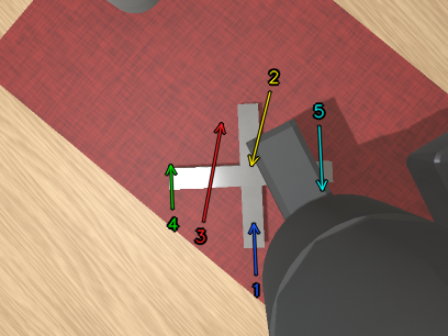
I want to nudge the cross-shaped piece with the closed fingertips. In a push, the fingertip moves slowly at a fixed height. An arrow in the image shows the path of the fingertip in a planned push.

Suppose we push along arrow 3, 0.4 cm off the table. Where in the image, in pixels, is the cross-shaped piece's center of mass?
(250, 174)

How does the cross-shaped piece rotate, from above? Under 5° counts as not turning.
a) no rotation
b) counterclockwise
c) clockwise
c
